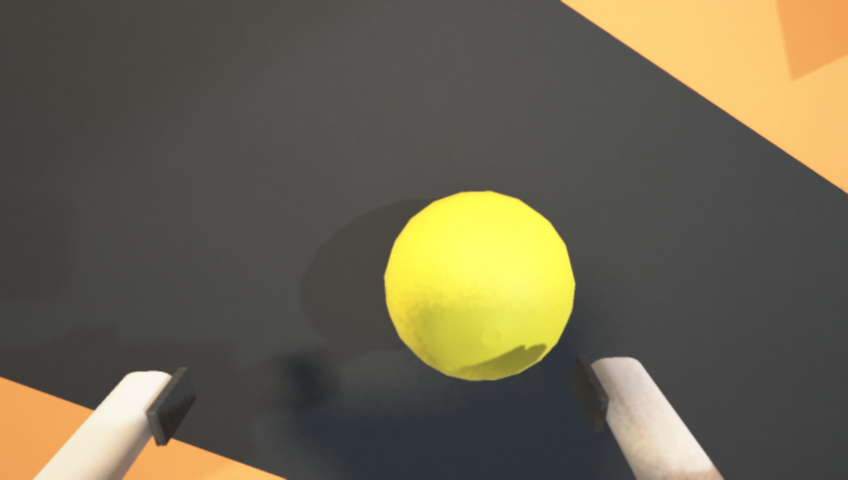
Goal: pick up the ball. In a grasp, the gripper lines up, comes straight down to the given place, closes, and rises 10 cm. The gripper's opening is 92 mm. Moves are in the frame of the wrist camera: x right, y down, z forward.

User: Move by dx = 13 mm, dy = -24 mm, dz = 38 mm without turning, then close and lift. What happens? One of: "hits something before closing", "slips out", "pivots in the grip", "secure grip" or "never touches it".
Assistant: secure grip

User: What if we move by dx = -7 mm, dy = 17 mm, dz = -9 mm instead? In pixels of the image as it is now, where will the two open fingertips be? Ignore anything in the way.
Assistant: (142, 469) and (556, 456)
